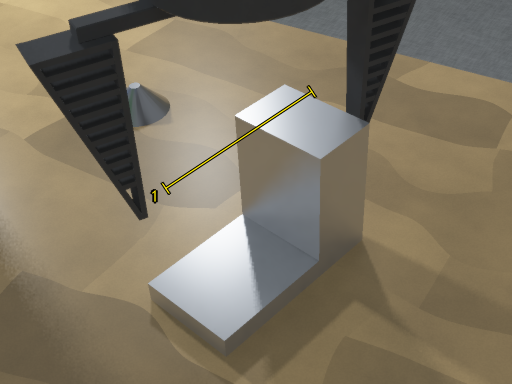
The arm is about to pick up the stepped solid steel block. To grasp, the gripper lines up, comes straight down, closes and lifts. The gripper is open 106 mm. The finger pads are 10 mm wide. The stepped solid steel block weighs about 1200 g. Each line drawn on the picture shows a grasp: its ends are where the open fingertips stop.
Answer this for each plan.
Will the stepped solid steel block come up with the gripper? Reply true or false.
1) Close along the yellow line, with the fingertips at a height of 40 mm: false
